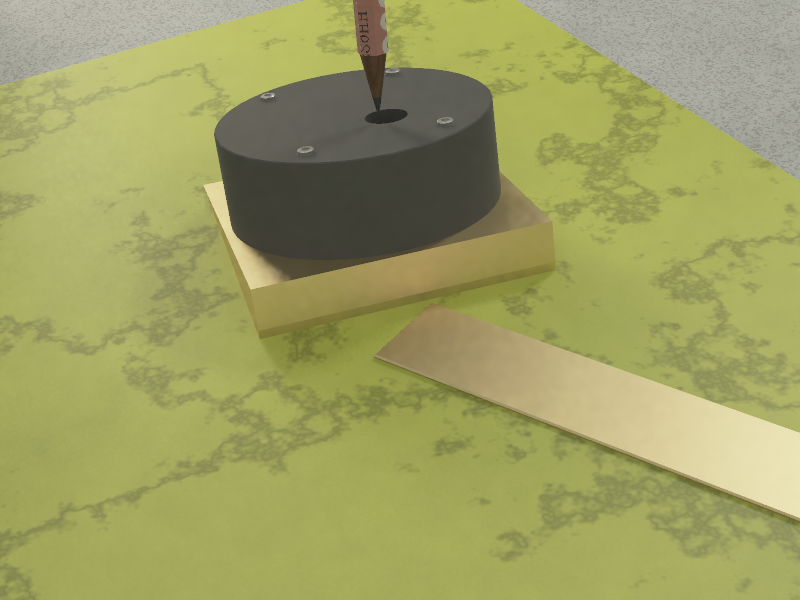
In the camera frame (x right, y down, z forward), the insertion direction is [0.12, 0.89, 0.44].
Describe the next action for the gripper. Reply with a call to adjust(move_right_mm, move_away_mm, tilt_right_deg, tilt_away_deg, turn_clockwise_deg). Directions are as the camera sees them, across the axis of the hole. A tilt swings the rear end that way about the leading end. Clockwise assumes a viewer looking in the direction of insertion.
adjust(2.2, 4.2, -3, -2, 0)
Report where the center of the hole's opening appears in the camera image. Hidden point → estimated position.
(386, 116)
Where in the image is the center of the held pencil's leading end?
(378, 110)
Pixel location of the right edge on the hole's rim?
(407, 113)
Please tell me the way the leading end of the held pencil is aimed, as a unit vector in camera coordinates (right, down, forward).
[0.08, 0.91, 0.41]
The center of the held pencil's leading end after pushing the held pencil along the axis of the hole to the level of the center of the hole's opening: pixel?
(379, 121)
